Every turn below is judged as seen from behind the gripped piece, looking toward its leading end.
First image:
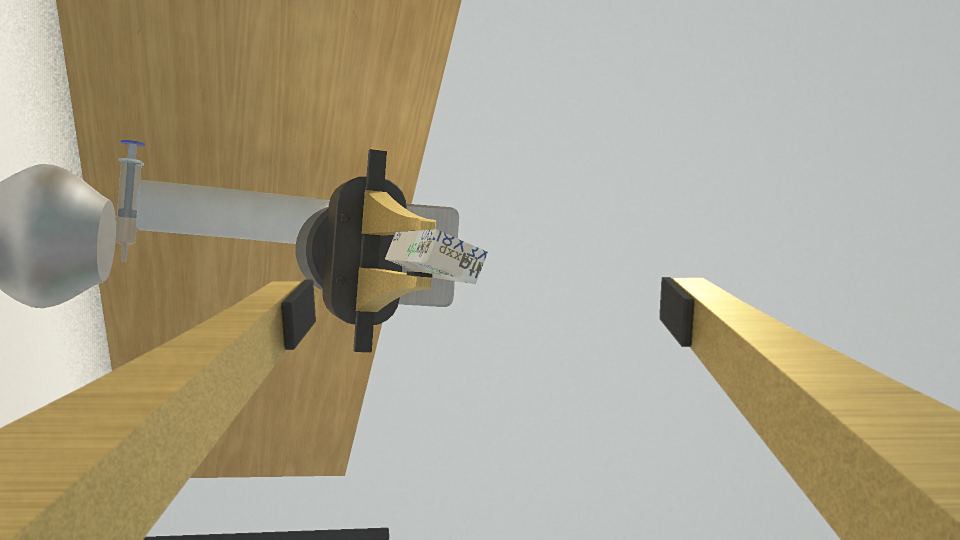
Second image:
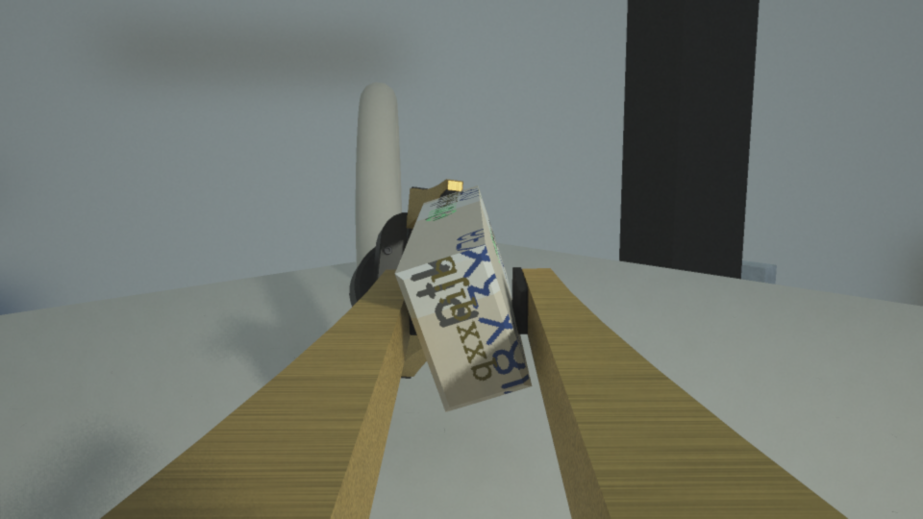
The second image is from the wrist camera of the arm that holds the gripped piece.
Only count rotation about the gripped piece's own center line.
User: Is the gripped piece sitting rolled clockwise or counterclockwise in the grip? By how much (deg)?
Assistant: counterclockwise, 18 deg
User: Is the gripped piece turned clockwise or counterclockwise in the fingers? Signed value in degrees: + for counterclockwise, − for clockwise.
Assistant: +18
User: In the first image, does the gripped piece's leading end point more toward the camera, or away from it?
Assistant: toward
